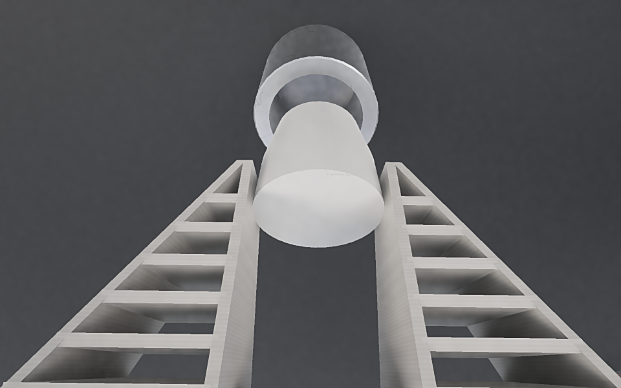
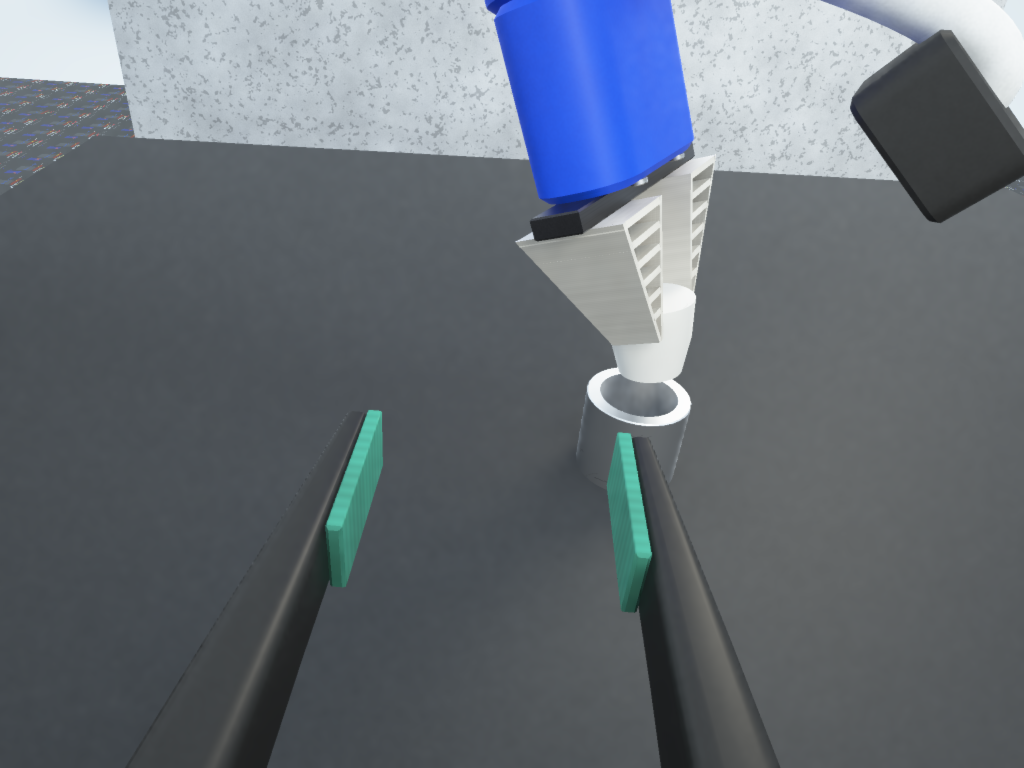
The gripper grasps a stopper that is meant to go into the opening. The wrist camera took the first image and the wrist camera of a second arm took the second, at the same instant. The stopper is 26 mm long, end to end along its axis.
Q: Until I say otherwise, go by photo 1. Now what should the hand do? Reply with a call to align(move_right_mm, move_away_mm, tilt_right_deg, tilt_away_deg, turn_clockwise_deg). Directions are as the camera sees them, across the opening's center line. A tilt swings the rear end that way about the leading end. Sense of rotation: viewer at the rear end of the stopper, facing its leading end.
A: align(-0.4, 1.9, 0, -11, 0)
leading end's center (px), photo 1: (317, 134)
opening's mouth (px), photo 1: (315, 120)
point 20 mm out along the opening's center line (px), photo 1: (316, 159)
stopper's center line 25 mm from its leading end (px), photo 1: (318, 212)
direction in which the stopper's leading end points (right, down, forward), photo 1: [0.01, -0.78, 0.63]
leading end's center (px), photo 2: (649, 368)
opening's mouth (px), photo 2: (639, 394)
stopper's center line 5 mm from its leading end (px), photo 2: (650, 355)
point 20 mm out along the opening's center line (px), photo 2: (649, 344)
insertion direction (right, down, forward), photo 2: [-0.08, 0.84, 0.54]
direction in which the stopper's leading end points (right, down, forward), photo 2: [0.08, 0.88, 0.46]
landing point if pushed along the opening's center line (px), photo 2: (643, 396)
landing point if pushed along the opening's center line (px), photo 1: (317, 114)
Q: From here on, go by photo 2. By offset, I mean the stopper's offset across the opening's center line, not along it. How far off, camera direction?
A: 0.8 mm too close to the camera.
